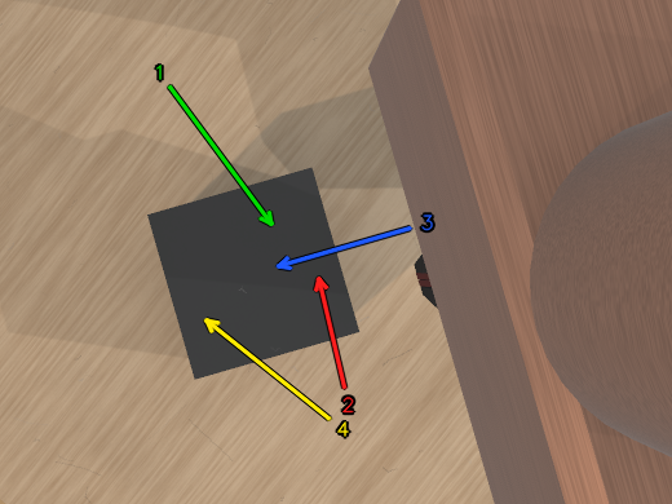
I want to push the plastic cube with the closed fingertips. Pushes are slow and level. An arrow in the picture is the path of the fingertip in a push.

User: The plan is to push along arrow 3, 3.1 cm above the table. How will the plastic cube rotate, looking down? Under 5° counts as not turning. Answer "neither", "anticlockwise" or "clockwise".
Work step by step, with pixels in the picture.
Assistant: The push goes from [409, 228] to [278, 266].
In the picture, it goes mostly left.
The center of mass is at [255, 273].
The push's line passes through the center of mass.
Pushing left, through the center of mass, slides it with almost no turn.
Answer: neither
